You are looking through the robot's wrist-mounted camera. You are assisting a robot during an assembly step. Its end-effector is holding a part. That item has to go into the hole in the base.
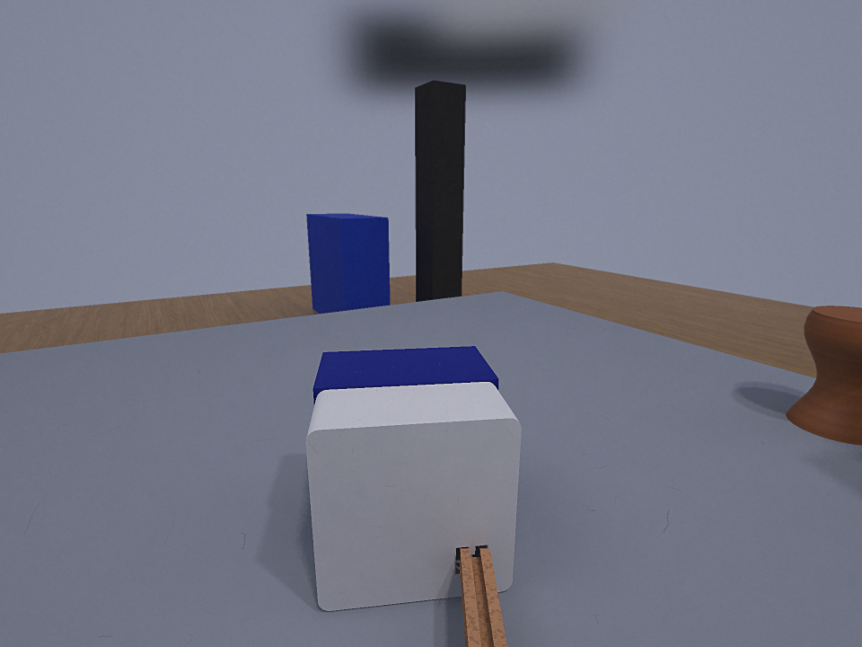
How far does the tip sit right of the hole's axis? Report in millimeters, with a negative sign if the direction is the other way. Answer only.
0.9
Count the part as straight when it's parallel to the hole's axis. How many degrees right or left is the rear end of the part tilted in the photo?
7° left.
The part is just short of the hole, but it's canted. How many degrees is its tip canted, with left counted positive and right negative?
-7°
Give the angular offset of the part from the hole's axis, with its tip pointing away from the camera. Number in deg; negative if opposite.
4
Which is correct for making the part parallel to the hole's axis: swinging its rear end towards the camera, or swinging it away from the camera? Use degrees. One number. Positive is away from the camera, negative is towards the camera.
4
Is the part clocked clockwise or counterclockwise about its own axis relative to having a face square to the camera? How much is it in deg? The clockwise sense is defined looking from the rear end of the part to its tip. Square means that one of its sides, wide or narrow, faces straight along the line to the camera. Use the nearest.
7 degrees clockwise
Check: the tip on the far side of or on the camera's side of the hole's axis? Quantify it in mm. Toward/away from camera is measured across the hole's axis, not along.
0.4 mm to the camera's side
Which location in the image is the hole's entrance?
x=471, y=560
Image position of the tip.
x=474, y=560
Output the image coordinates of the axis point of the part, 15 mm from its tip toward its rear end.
x=480, y=603
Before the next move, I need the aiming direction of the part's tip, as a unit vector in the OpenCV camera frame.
[0.00, -0.22, 0.98]
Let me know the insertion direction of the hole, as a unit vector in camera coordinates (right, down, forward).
[-0.14, -0.26, 0.96]
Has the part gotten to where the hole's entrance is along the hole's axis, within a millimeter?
yes
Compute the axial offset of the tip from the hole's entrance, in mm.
0.9
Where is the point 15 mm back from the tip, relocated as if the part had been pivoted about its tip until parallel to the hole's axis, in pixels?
x=487, y=605
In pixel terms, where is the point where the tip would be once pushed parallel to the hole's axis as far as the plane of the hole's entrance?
x=474, y=558
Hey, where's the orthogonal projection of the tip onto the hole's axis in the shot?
x=472, y=562
